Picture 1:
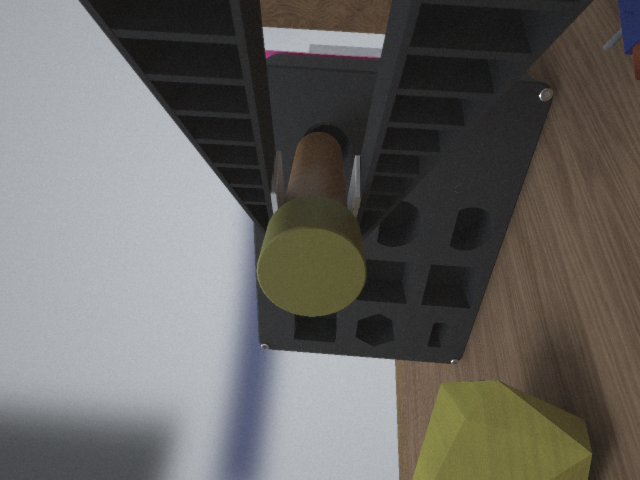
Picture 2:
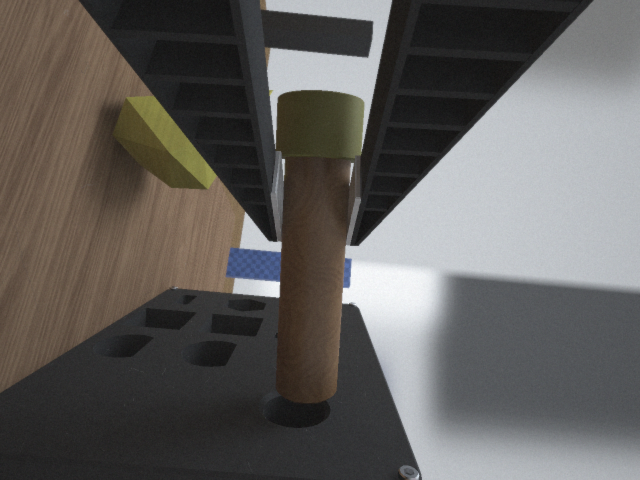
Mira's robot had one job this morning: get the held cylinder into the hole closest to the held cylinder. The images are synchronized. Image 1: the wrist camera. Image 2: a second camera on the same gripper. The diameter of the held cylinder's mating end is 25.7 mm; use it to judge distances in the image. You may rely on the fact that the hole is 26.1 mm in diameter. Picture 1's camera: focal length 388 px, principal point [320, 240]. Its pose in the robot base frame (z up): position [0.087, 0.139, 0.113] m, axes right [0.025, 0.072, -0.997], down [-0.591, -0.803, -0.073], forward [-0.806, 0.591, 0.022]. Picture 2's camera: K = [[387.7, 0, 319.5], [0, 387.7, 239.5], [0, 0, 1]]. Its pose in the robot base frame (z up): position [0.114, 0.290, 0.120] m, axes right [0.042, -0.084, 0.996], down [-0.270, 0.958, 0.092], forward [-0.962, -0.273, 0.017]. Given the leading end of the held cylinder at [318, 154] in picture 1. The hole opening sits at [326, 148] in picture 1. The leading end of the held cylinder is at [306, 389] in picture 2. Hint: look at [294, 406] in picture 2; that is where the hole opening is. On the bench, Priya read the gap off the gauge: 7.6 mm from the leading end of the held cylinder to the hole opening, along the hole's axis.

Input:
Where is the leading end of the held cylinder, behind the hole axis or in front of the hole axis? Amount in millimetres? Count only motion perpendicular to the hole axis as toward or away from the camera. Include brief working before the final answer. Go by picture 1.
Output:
Picture 1: tip at [318, 154], hole at [326, 148]
Picture 2: tip at [306, 389], hole at [294, 406]
Let g be the gap along the axis, d the offset away from picture 1's camera, and s the offset to the right in picture 1
s ≈ -3.9 mm
In picture 1 it looks 3.7 mm out along the axis: 0.31 g + 0.95 d + 0.03 s = 3.7
In picture 2 it looks 7.1 mm out along the axis: 0.87 g + 0.49 d + 0.05 s = 7.1
Solving: g = 7.5 mm, d = 1.6 mm
Answer: behind, 1.6 mm
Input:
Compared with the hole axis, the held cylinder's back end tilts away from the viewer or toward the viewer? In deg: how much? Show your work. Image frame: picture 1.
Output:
Tip at [318, 154]
50 mm back along its center line: [316, 188]
If it were straight, that would be at [312, 191]
The difference has a component of 3.0 px toward the viewer
At about 2.04 px/mm, that's 3.0 / 2.04 = 1.5 mm
Its back end leans asin(1.5 / 50) = 2° that way, so its tip points away from the viewer
Answer: toward, 2°
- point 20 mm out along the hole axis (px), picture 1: [325, 160]
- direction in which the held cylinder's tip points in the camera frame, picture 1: [0.02, -0.50, 0.86]
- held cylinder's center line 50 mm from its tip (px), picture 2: [312, 272]
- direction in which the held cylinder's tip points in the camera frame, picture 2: [-0.05, 0.99, 0.14]
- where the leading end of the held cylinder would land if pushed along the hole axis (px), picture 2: [304, 405]
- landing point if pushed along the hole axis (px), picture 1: [319, 149]
